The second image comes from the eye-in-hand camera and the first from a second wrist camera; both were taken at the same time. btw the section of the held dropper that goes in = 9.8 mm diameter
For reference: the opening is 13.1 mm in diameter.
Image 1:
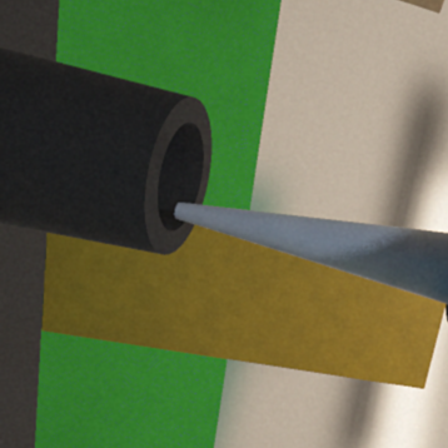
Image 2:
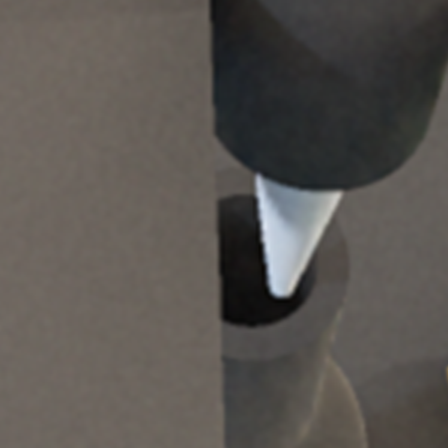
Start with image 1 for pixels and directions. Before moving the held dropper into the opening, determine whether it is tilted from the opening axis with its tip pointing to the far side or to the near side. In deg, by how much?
0°
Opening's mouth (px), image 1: [182, 177]
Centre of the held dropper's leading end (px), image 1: [178, 210]
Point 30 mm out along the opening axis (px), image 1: [430, 233]
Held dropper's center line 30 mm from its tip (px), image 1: [425, 262]
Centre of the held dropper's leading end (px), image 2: [281, 285]
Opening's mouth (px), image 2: [248, 258]
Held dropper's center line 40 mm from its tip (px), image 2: [321, 51]
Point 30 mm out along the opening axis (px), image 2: [266, 93]
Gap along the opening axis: 0.2 mm
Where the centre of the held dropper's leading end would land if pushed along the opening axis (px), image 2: [281, 286]
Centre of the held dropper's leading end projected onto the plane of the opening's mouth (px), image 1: [176, 210]
